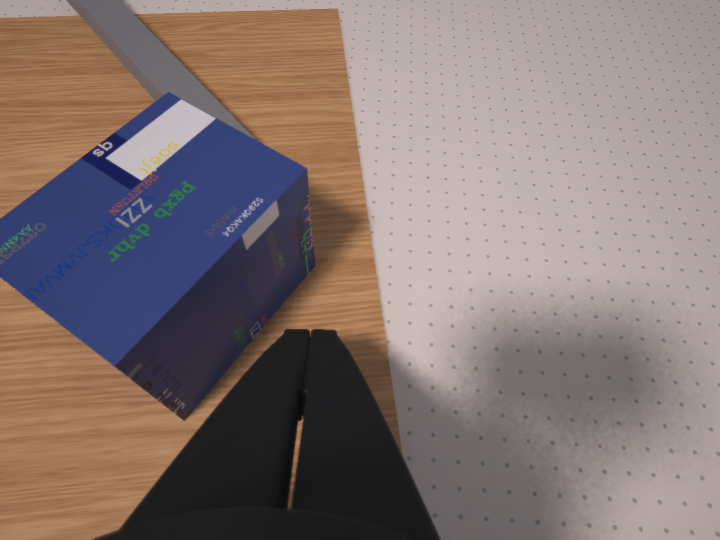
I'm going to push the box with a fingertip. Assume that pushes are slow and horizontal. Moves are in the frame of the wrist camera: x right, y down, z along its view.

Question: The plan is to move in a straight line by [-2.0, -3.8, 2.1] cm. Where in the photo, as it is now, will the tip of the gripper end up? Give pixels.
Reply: [262, 228]

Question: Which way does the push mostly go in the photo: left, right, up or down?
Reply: up

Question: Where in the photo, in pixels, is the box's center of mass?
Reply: [176, 258]

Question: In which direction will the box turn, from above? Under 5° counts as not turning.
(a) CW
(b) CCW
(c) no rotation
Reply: b
